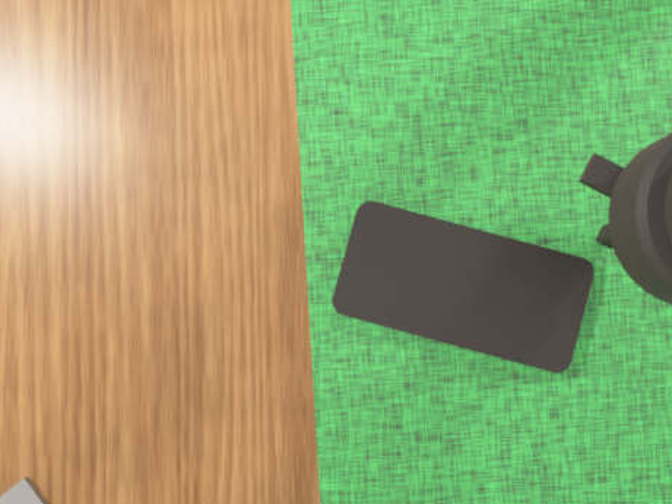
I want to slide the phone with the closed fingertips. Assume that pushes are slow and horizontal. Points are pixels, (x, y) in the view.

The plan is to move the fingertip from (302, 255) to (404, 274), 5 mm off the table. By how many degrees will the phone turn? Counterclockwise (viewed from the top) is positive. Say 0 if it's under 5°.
0
